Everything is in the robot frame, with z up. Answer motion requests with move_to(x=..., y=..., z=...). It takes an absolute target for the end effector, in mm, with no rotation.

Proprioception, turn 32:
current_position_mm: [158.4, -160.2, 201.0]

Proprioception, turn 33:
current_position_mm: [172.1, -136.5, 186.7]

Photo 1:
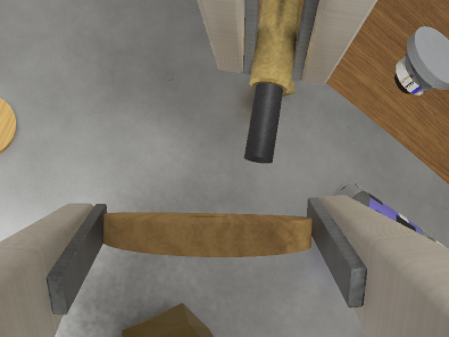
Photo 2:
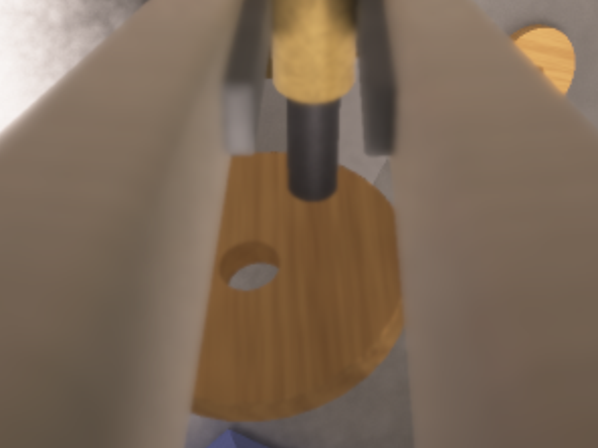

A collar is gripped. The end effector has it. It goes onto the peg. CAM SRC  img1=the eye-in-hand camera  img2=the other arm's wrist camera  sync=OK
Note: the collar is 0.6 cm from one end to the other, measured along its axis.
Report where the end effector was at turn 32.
[158.4, -160.2, 201.0]
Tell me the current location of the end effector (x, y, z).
[172.1, -136.5, 186.7]
